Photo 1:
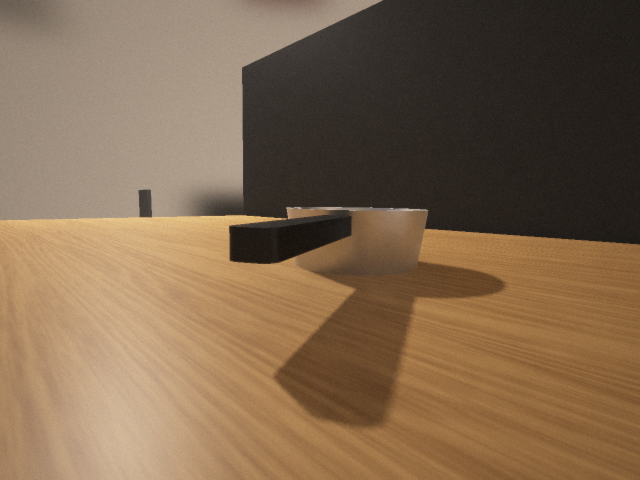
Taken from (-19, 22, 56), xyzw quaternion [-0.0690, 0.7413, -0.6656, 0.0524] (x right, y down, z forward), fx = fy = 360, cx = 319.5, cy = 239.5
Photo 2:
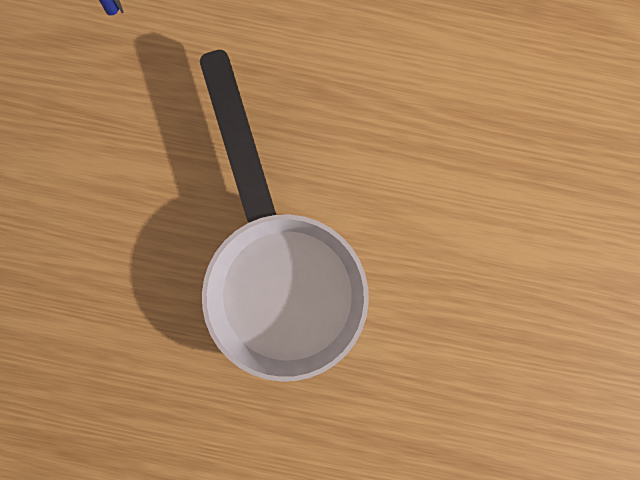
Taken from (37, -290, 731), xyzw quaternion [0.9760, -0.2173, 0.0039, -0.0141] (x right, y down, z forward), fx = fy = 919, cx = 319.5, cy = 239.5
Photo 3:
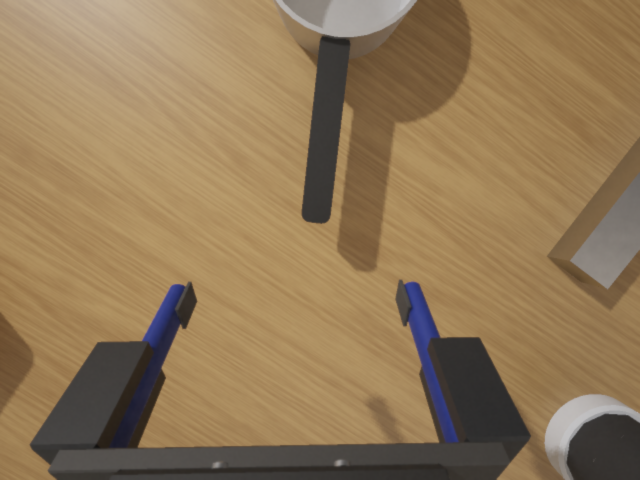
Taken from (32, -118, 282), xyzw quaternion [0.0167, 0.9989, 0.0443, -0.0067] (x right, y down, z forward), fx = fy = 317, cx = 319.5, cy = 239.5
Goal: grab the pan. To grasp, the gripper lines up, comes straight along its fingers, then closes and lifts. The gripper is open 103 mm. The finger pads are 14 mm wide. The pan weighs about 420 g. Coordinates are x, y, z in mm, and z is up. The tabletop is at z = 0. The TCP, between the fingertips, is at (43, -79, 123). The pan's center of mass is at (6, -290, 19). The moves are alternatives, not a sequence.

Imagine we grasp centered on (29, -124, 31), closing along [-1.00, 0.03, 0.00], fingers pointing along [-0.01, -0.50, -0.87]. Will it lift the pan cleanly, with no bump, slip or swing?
No

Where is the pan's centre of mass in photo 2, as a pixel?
(282, 282)

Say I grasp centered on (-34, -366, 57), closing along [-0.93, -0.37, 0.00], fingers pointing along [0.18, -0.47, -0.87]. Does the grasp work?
No
